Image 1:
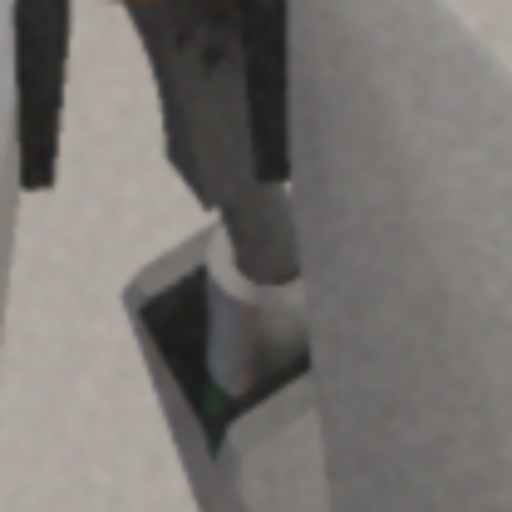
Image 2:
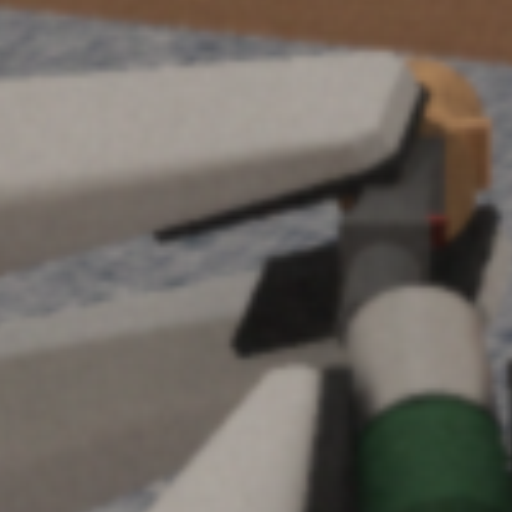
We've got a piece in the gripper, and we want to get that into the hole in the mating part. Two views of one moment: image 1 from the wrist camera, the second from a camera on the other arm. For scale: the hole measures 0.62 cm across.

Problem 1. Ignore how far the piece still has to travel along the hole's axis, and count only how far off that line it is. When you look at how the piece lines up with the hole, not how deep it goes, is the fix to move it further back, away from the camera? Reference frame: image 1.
Yes

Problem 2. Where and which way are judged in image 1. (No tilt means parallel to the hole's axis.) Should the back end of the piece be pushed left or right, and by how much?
Right, 15.6°
